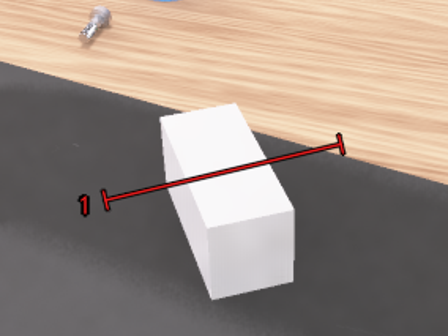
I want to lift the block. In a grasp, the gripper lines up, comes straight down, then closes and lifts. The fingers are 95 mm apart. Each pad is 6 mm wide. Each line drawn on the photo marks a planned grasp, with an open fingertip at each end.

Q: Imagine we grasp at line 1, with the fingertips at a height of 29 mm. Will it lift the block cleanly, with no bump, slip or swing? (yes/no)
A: yes
